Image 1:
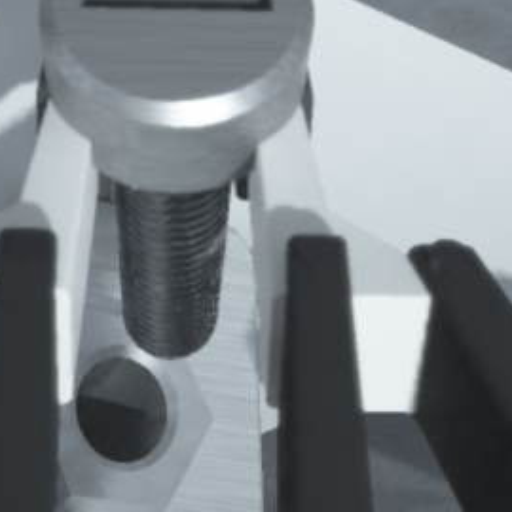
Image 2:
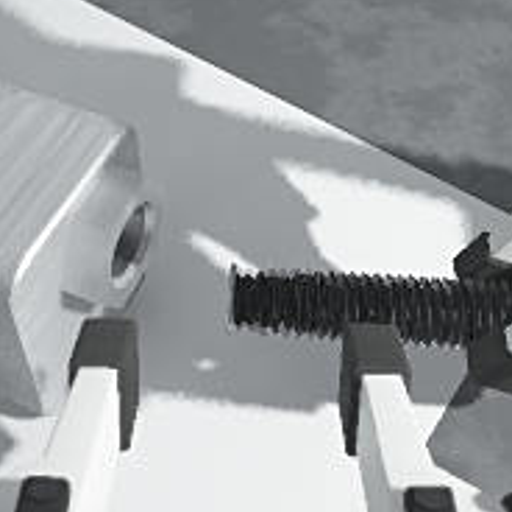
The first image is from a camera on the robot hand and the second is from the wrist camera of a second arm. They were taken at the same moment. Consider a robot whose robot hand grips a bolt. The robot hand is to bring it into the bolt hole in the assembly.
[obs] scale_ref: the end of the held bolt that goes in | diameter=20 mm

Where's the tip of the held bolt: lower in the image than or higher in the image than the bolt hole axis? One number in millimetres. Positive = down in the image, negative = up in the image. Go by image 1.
-9.4

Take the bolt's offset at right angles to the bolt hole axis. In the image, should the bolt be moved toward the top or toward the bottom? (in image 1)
Bottom

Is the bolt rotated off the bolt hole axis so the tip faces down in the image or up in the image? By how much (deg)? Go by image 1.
down, 2 degrees

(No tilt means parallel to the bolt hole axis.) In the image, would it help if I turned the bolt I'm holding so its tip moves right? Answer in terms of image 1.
No

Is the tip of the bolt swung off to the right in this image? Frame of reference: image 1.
Yes.

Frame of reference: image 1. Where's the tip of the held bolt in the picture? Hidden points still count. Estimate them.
(170, 311)

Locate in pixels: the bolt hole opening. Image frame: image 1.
(124, 405)

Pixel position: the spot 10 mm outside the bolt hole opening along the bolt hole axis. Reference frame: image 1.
(140, 390)

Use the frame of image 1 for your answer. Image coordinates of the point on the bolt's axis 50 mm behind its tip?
(173, 189)

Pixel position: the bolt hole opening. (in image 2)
(133, 244)

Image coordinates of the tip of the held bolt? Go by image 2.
(228, 298)

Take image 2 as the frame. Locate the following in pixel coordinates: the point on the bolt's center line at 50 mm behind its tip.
(410, 310)

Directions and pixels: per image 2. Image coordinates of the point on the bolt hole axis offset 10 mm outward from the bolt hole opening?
(165, 257)

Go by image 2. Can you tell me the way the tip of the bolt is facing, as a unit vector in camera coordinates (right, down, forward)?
[-1.00, -0.06, 0.01]

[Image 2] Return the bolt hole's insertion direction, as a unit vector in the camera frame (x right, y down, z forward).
[-0.92, -0.30, 0.26]

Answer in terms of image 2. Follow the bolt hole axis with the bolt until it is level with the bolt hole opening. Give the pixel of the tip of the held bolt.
(136, 263)

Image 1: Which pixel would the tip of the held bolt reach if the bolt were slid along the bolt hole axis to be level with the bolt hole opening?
(124, 358)

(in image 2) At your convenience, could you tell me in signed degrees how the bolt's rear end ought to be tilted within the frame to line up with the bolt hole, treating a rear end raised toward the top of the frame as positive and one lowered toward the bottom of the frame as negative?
-17°

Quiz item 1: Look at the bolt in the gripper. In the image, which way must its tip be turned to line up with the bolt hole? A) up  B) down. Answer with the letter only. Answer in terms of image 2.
A
